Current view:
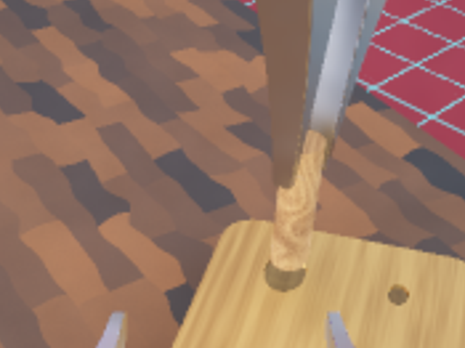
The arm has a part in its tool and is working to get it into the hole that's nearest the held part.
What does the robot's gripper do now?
Tilt the part's tail end 10 degrees to the near side, pivoting on its tip. Shift the part 0.8 mm left and 1.8 mm to the near side. Then slide it straight in.

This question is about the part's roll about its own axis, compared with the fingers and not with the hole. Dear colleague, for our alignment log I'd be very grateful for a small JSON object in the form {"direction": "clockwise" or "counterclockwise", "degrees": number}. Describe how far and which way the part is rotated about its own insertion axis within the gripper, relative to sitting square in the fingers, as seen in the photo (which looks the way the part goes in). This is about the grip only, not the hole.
{"direction": "counterclockwise", "degrees": 24}

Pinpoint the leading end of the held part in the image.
(289, 256)

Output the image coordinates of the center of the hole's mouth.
(285, 271)

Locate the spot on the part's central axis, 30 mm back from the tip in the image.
(301, 169)

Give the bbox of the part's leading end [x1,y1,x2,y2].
[270, 242, 308, 270]

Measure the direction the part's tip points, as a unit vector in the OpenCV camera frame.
[-0.09, 0.84, 0.54]

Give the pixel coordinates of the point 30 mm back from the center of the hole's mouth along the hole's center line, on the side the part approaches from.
(292, 195)

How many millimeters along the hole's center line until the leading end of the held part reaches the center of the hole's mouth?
5.1 mm

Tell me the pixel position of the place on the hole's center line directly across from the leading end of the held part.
(286, 259)

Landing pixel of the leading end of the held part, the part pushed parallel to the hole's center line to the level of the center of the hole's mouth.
(288, 268)
